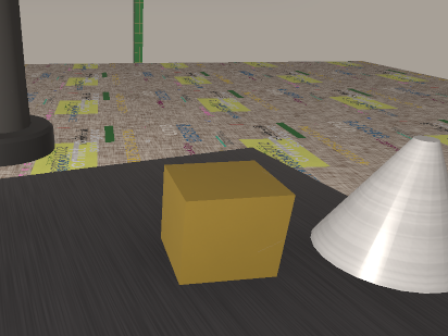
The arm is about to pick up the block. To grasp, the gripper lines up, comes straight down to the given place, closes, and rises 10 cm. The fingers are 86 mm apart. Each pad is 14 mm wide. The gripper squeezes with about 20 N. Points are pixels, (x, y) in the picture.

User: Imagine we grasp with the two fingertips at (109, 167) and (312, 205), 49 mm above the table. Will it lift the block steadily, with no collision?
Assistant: No
